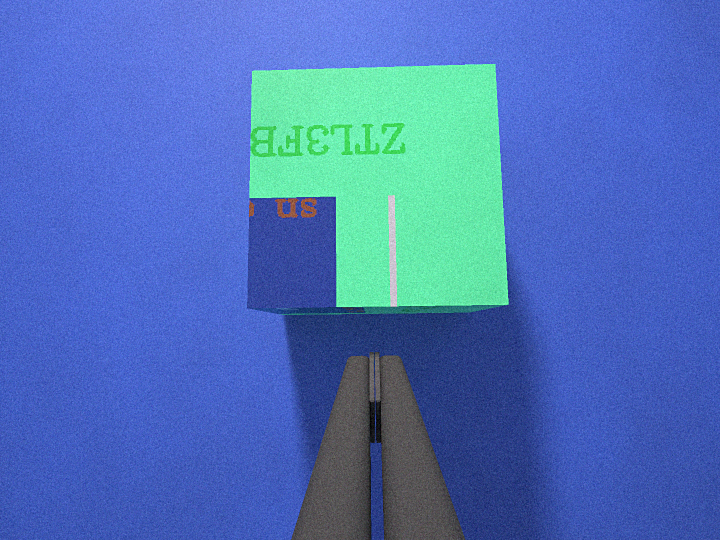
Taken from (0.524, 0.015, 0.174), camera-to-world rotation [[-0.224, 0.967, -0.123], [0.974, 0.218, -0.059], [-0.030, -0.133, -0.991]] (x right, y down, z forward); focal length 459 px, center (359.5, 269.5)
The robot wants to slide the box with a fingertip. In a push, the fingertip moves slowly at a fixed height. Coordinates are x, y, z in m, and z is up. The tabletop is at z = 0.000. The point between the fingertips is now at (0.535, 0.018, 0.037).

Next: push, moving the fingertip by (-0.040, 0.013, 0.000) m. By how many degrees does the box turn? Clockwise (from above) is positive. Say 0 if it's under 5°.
-24

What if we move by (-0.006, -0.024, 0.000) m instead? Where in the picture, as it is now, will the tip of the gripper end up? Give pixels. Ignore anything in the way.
(299, 332)

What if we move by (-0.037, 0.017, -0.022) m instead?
(445, 272)
